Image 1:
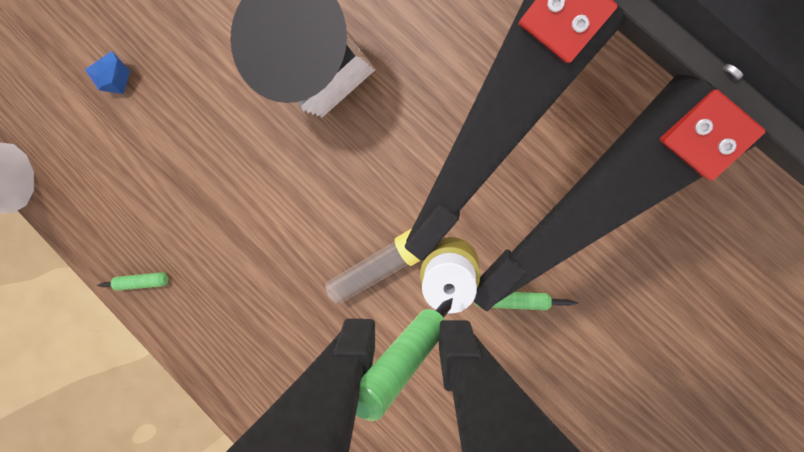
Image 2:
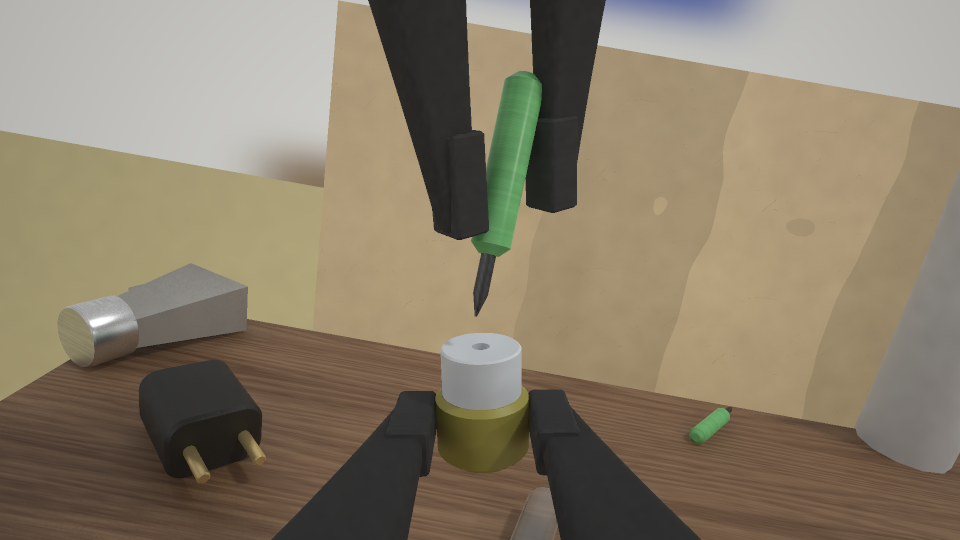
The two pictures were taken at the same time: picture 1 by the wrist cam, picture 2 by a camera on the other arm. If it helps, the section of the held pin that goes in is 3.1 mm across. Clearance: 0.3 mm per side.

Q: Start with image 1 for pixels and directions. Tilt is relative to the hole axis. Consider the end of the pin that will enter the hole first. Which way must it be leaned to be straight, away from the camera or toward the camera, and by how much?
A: Away from the camera, 5°
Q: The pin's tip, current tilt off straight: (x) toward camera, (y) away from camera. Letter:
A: x
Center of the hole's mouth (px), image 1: (449, 289)
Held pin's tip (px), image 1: (452, 298)
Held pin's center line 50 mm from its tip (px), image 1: (362, 407)
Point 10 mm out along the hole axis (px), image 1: (448, 302)
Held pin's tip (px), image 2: (475, 316)
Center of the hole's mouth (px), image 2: (480, 346)
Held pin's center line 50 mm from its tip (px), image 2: (525, 78)
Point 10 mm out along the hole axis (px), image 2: (479, 300)
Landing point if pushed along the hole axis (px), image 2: (476, 347)
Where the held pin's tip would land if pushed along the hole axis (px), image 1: (452, 289)
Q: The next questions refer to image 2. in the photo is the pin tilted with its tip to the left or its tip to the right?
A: left
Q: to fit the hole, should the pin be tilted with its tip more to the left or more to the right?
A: right
